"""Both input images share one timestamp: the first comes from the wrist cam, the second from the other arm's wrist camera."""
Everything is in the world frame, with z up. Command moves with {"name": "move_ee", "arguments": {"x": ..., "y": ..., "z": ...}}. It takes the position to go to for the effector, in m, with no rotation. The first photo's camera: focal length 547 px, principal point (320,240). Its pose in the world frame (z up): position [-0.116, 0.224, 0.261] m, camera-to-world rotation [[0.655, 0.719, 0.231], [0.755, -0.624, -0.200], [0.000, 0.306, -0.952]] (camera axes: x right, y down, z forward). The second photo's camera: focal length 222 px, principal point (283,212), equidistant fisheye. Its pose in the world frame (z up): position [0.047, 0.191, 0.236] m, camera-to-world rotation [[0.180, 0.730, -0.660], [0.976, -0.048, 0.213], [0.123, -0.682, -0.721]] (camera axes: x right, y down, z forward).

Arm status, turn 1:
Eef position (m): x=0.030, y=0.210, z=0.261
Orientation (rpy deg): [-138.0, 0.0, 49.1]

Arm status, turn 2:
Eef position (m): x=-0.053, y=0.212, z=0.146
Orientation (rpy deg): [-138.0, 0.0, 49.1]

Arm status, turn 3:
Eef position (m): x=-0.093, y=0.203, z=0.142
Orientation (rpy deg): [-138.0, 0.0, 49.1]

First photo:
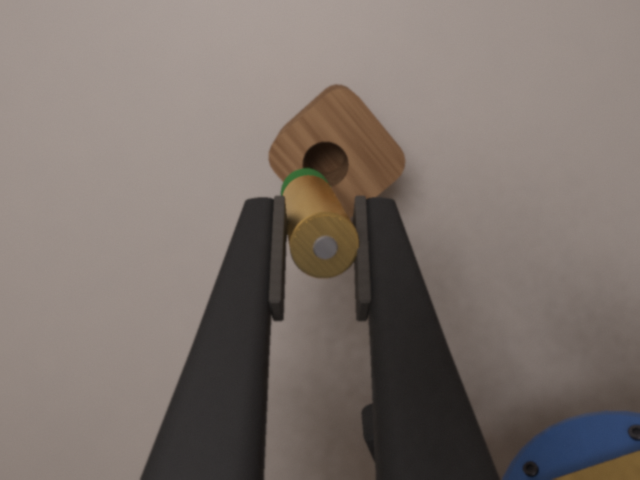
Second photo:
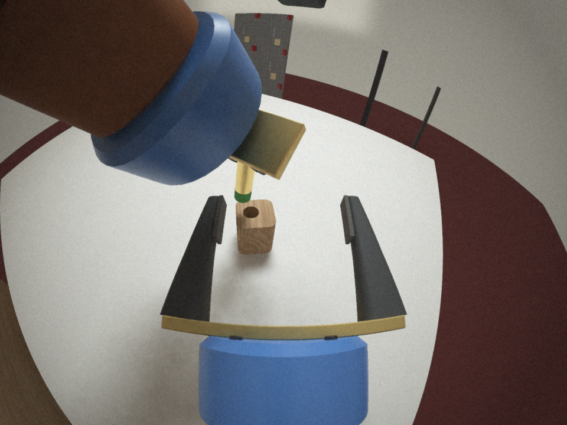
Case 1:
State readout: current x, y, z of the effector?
x=-0.093, y=0.203, z=0.142
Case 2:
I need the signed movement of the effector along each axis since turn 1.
x=-0.123, y=-0.007, z=-0.119
